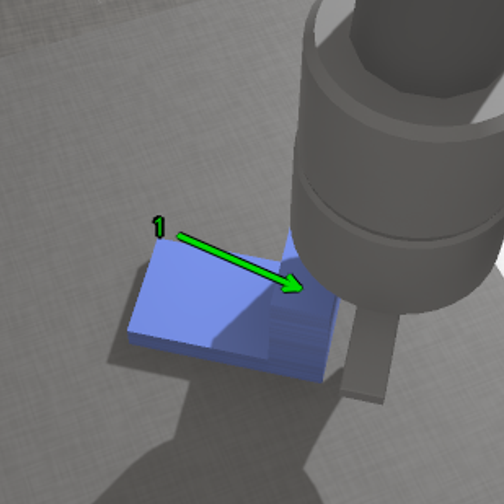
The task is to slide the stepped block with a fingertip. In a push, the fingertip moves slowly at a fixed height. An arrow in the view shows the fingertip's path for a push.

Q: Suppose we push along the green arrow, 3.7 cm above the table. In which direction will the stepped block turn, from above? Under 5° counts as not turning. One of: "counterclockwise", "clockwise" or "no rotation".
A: no rotation
